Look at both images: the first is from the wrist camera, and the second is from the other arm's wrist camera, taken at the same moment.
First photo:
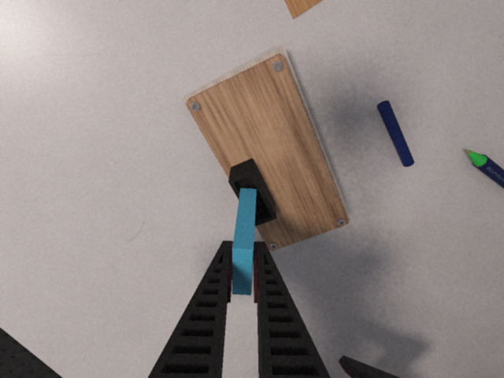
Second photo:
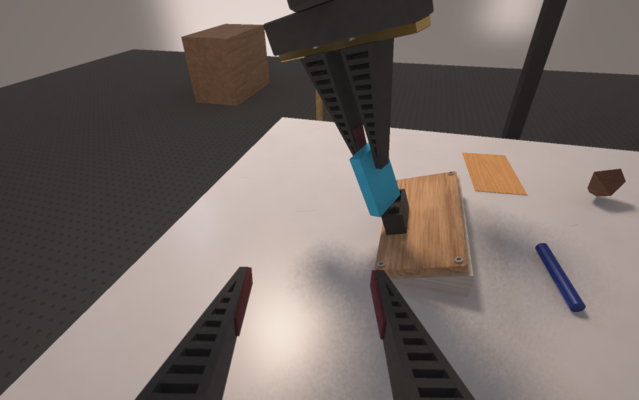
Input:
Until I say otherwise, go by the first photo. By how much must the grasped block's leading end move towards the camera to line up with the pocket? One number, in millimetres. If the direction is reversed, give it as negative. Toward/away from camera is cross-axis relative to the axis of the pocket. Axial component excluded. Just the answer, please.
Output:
6.8
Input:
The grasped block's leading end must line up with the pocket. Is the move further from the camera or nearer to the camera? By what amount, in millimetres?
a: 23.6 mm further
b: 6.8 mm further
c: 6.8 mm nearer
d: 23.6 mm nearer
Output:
c
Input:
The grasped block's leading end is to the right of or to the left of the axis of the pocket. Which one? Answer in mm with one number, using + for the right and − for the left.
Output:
-3.7
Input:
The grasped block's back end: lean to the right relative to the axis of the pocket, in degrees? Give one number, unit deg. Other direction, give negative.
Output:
-2
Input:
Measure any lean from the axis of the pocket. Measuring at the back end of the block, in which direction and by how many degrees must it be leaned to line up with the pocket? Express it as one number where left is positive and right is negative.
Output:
-2°
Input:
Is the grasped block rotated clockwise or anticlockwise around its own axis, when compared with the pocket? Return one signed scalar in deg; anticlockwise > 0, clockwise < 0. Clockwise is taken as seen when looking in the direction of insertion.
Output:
-27
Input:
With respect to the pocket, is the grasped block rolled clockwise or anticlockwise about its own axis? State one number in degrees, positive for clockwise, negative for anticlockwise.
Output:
27
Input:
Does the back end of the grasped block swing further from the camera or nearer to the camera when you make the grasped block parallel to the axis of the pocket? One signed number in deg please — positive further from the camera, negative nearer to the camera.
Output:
-2
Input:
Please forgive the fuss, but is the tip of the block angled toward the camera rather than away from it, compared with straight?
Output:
Yes
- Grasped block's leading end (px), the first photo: [247, 209]
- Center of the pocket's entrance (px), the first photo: [253, 200]
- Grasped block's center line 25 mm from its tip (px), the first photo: [245, 232]
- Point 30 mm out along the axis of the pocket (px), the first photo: [253, 226]
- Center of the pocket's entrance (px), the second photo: [393, 202]
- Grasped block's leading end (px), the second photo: [385, 205]
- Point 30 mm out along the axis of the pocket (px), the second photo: [385, 173]
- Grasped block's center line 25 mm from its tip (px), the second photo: [377, 181]
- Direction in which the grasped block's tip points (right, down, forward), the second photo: [0.36, 0.80, 0.47]
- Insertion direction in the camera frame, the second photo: [0.32, 0.82, 0.47]
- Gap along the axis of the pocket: 1.0 mm
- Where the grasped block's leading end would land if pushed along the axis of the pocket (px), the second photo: [385, 205]
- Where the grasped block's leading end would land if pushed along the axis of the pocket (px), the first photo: [247, 208]
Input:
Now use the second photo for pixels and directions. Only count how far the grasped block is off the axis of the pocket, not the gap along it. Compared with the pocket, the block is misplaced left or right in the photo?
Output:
Left
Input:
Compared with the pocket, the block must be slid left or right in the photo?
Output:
Right
